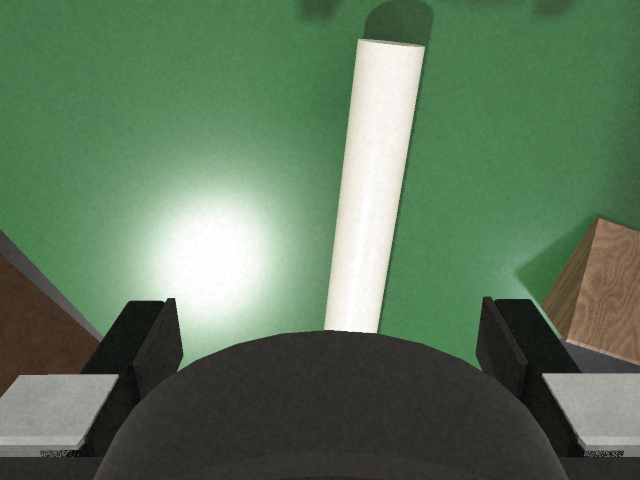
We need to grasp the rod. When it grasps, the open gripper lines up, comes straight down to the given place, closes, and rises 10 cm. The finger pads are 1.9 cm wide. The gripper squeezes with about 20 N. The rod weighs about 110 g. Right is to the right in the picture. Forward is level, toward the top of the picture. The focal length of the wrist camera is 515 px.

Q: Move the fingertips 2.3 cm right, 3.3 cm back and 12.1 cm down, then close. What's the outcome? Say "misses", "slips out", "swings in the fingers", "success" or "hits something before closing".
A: success

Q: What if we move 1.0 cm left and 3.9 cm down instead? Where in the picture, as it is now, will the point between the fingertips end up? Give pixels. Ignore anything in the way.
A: (298, 261)

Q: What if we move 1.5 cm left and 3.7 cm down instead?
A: (282, 263)
